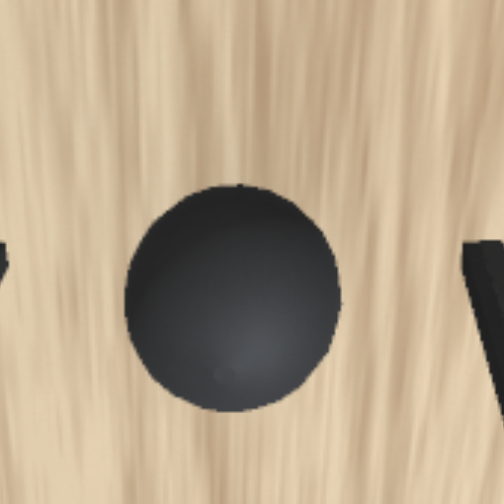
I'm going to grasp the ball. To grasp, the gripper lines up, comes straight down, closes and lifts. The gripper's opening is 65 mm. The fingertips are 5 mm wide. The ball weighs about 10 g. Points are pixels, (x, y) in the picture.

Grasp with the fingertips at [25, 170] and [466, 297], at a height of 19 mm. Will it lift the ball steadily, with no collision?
No
